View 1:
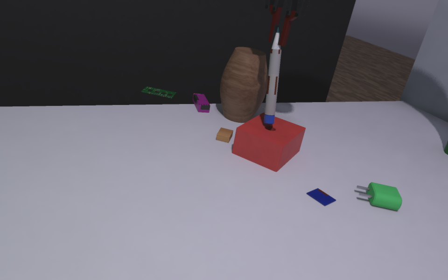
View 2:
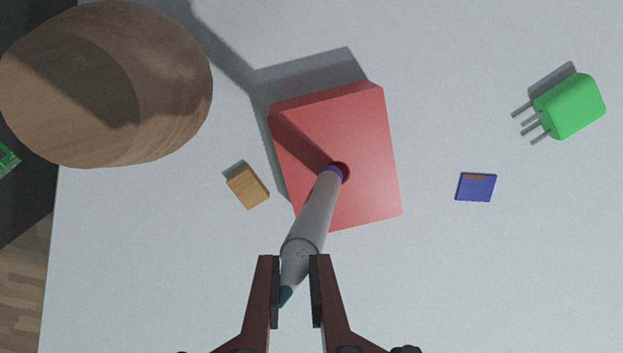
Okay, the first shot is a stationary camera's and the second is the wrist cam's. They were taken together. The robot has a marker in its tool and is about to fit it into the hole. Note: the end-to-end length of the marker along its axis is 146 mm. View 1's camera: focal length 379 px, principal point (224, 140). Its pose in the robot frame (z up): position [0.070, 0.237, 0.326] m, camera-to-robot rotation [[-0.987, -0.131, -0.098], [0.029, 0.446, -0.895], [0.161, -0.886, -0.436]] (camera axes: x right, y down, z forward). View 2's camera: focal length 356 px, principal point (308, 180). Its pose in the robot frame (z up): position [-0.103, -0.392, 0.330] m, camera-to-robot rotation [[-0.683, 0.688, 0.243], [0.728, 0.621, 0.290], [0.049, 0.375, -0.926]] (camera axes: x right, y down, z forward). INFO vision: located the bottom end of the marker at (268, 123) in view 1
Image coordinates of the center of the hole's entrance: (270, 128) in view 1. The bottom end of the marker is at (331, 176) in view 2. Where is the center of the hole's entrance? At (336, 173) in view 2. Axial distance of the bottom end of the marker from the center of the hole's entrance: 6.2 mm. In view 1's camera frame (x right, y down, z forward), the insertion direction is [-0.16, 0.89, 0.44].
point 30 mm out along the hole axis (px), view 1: (274, 110)
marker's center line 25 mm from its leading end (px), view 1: (270, 107)
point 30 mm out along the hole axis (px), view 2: (342, 189)
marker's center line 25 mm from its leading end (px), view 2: (326, 187)
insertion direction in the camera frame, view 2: [-0.05, -0.37, 0.93]
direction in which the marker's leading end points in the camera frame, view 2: [0.17, -0.29, 0.94]
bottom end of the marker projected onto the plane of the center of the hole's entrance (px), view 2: (330, 173)
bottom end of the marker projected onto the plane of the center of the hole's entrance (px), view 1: (268, 126)
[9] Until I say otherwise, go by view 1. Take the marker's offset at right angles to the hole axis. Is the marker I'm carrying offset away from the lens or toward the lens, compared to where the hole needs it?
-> It's offset away from the lens.
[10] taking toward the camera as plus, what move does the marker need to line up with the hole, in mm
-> +2.8 mm
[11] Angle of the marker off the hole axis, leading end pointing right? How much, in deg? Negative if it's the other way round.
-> 8
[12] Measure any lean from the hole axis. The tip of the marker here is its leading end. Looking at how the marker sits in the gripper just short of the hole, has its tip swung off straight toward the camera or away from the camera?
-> Its tip has swung 11° toward the camera.
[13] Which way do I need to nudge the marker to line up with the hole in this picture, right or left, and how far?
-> Right, 3.9 mm
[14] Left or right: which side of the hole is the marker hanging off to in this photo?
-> left
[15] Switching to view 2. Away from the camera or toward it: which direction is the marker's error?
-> Toward the camera.
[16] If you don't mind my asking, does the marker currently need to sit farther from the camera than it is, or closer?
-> farther
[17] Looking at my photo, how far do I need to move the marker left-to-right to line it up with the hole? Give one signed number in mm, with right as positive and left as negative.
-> +4.5 mm
